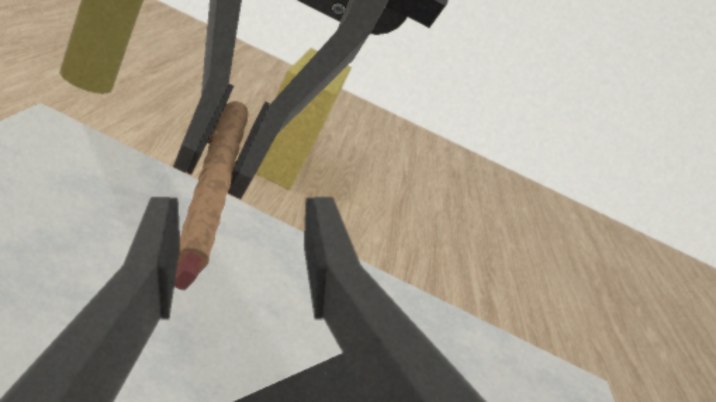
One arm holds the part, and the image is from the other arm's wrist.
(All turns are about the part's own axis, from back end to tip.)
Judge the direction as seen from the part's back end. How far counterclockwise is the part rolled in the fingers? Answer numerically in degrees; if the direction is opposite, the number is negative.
9.7
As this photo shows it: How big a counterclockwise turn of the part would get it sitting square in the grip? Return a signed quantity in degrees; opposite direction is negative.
9.7
